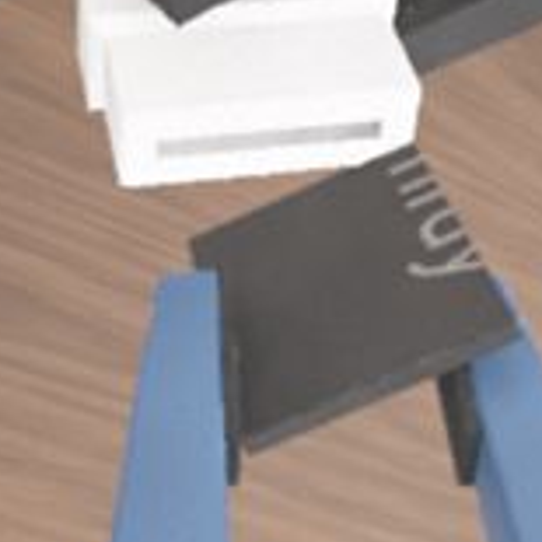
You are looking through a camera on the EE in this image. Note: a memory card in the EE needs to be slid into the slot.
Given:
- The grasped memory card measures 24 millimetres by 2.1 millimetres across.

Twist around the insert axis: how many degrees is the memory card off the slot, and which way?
23°, counterclockwise
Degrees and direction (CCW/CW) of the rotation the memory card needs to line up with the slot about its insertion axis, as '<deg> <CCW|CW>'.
23 CW
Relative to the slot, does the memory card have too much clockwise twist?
No.
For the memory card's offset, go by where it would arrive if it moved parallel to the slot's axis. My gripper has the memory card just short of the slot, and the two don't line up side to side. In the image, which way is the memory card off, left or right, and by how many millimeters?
Right, 1.2 mm
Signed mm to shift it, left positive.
1.2 mm
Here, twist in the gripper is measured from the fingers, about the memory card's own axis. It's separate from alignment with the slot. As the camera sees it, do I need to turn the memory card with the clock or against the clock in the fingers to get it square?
with
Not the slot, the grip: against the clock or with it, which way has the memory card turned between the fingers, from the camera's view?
against
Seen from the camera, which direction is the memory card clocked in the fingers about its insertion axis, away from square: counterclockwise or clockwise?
counterclockwise
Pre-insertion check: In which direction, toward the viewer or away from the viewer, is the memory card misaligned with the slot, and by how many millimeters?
Toward the viewer, 4.5 mm
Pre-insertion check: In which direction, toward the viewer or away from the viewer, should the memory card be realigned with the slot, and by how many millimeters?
Away from the viewer, 4.5 mm
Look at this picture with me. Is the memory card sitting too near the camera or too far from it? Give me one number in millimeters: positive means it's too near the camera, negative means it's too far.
+4.5 mm
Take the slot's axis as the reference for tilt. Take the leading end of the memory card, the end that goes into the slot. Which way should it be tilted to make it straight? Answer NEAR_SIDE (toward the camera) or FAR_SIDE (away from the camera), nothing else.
NEAR_SIDE
